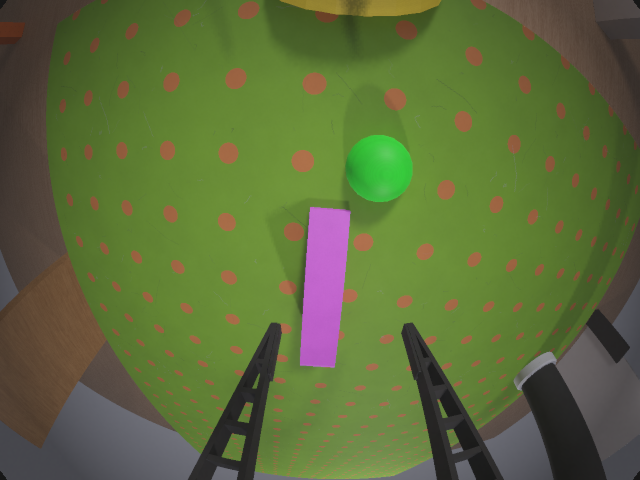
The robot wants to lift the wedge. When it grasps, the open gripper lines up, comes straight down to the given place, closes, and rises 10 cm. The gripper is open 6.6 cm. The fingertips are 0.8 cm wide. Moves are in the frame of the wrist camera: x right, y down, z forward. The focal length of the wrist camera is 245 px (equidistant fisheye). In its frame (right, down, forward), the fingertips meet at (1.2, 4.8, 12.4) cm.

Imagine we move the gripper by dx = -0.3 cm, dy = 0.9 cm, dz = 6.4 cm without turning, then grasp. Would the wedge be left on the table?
No

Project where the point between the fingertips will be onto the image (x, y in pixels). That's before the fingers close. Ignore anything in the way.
(331, 312)

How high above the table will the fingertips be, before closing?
1.3 cm

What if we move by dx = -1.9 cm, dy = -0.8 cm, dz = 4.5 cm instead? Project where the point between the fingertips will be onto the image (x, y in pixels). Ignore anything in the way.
(309, 295)

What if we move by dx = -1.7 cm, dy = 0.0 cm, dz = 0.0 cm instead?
(311, 330)

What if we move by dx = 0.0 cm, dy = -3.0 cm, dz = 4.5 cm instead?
(337, 266)

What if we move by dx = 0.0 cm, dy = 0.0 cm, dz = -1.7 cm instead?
(346, 342)

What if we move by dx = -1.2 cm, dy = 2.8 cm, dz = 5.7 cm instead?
(320, 337)

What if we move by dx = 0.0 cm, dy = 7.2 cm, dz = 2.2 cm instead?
(337, 408)

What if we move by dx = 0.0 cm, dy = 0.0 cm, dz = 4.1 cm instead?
(337, 308)

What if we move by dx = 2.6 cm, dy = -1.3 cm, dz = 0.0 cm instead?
(391, 304)
